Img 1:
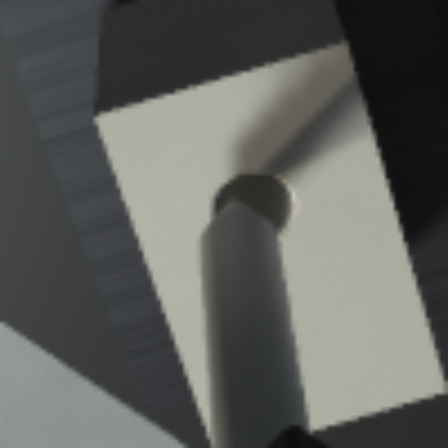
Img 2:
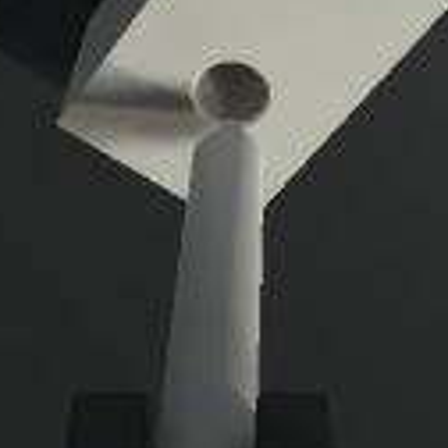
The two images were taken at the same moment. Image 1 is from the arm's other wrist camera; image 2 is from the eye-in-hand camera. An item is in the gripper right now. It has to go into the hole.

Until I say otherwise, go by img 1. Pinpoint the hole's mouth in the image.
(253, 209)
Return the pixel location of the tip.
(234, 208)
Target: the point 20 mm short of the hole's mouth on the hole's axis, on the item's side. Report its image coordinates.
(265, 293)
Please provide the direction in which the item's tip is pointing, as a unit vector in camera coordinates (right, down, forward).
[-0.08, -0.30, 0.95]
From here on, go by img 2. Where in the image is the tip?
(230, 126)
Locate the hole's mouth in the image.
(230, 95)
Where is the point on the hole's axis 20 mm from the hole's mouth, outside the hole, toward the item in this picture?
(224, 170)
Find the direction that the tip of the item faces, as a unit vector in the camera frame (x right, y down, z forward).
[0.06, -0.56, 0.83]
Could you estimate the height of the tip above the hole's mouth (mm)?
3 mm
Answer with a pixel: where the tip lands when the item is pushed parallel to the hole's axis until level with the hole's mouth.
(231, 115)
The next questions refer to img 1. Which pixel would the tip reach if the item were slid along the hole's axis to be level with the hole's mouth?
(233, 196)
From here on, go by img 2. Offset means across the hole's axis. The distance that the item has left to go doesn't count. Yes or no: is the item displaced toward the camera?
No
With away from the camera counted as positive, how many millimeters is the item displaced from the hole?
4 mm
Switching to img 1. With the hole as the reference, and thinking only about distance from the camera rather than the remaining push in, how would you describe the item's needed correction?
Further from the camera
